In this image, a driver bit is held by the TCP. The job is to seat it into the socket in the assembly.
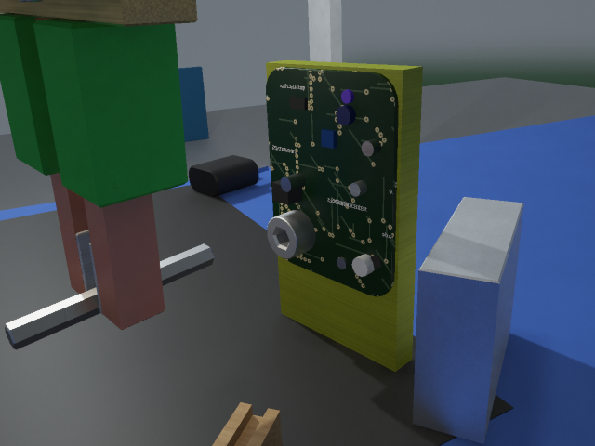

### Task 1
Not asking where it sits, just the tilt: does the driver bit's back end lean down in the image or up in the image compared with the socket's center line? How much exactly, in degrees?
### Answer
1.4 degrees down
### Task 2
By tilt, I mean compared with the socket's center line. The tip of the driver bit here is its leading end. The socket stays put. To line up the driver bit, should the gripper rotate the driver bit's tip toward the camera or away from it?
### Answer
Rotate the tip 2.7° away from the camera.
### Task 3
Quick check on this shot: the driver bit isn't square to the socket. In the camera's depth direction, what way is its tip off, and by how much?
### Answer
Toward the camera, 2.7°
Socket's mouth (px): (281, 238)
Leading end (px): (209, 253)
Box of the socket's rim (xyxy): [274, 229, 287, 247]
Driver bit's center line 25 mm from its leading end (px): (149, 278)
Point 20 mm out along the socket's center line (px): (244, 253)
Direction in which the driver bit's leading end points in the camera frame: [0.73, -0.31, 0.60]
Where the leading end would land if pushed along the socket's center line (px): (278, 226)
